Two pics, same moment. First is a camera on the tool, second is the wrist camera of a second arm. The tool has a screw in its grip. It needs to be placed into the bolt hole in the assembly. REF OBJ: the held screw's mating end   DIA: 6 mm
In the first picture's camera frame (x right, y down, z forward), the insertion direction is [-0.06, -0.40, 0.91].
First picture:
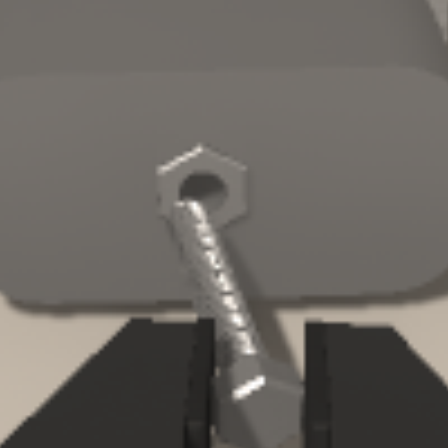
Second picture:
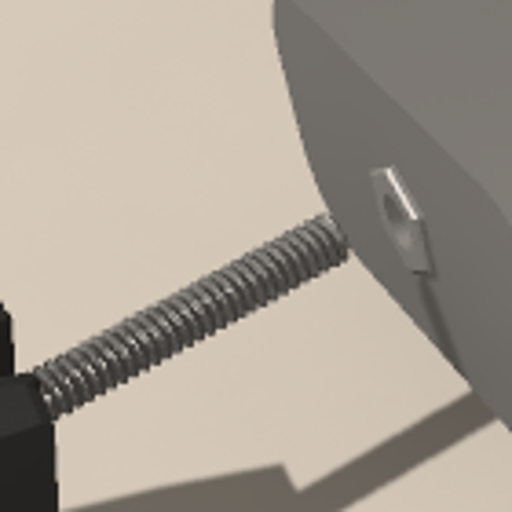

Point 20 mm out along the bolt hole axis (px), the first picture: (207, 273)
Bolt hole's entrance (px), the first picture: (203, 193)
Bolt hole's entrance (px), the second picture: (397, 222)
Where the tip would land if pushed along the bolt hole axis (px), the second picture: (389, 214)
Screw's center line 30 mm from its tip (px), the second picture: (85, 372)
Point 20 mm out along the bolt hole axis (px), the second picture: (221, 295)
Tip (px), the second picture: (335, 236)
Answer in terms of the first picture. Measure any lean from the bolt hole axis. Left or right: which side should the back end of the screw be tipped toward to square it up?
Left
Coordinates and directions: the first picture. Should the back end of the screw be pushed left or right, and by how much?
Left, 10°
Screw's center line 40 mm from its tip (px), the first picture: (256, 401)
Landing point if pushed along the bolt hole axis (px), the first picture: (186, 194)
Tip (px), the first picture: (187, 218)
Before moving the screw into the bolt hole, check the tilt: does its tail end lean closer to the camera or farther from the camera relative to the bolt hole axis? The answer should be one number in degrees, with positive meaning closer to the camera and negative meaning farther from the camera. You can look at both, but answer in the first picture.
-1
